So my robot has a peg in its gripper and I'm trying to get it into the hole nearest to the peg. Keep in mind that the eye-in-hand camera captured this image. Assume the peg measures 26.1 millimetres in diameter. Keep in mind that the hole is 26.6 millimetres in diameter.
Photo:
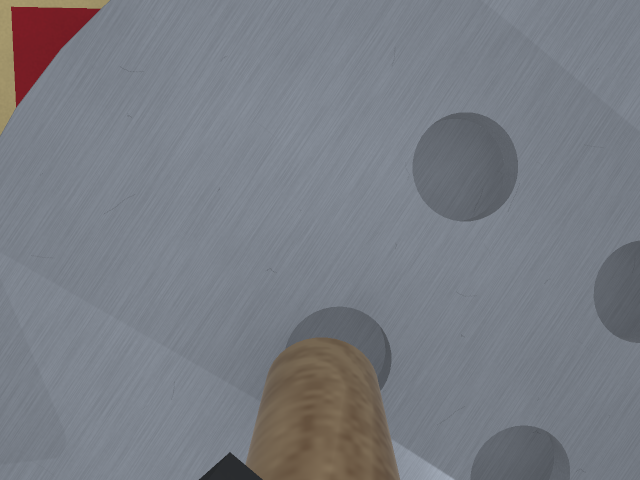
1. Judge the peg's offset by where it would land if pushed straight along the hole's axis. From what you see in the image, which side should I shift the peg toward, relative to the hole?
The right
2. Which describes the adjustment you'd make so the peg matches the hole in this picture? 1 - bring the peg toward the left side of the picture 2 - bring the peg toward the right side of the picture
2
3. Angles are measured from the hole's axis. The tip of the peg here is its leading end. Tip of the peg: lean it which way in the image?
Left
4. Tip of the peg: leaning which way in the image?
Right
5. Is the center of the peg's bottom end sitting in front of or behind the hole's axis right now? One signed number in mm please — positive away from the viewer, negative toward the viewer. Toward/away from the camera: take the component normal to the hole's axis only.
3.3
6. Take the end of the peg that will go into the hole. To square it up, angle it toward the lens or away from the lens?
Away from the lens
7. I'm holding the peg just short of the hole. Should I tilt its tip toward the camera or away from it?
Away from the camera.
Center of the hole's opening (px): [338, 360]
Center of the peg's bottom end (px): [321, 389]
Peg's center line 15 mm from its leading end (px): [321, 433]
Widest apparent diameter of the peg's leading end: 113 px
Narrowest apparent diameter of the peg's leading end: 100 px
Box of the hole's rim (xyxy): [283, 306, 391, 413]
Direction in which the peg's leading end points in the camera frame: [0.01, -0.23, 0.97]
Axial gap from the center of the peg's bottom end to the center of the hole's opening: 6.3 mm
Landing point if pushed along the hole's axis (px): [319, 379]
